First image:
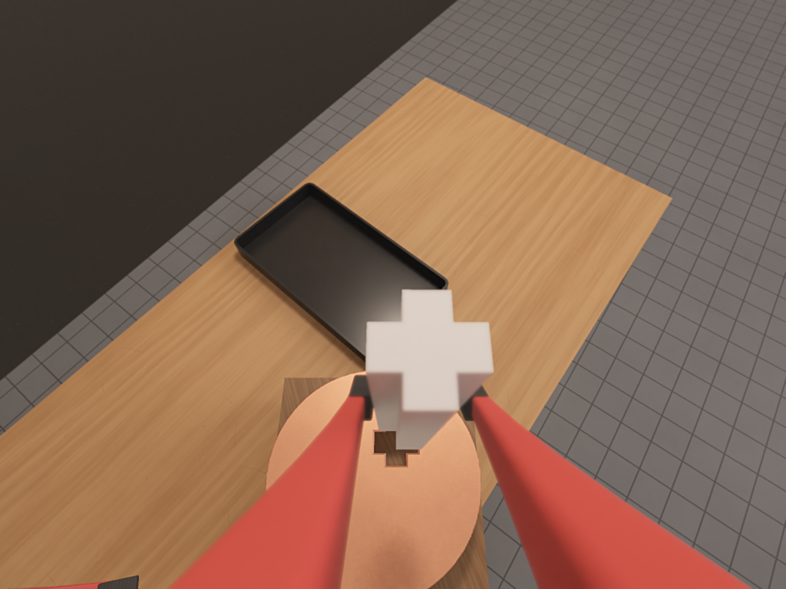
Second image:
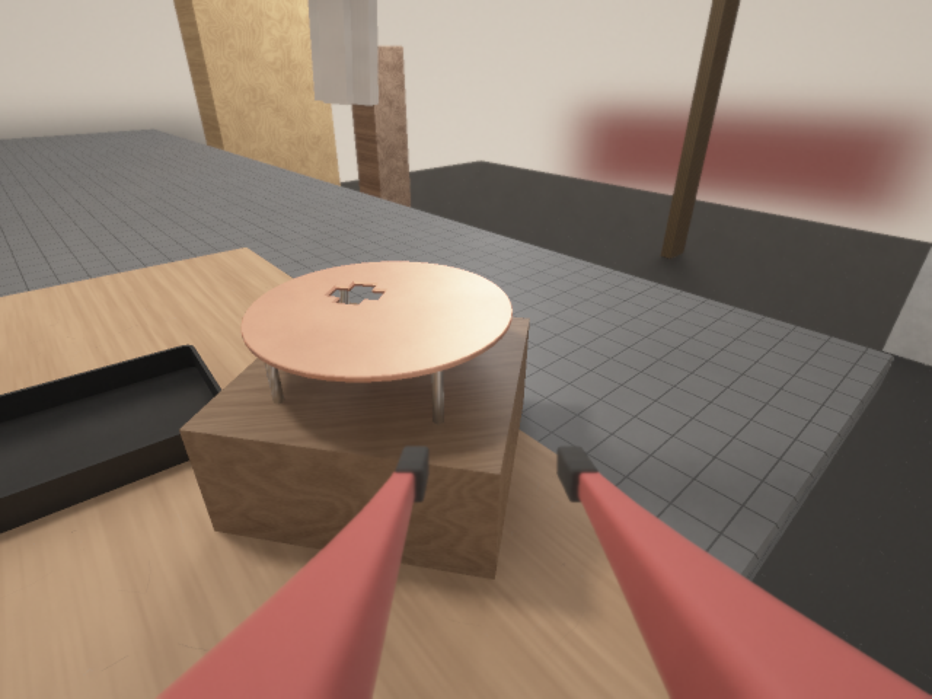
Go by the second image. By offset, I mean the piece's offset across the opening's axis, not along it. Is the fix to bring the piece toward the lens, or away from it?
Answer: Toward the lens, 2.7 mm.

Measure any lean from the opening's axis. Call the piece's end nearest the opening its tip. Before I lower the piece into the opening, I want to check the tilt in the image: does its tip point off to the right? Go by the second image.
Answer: No

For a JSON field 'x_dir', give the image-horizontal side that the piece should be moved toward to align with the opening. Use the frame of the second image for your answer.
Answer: left

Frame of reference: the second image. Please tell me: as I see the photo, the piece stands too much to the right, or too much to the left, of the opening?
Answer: Too much to the right
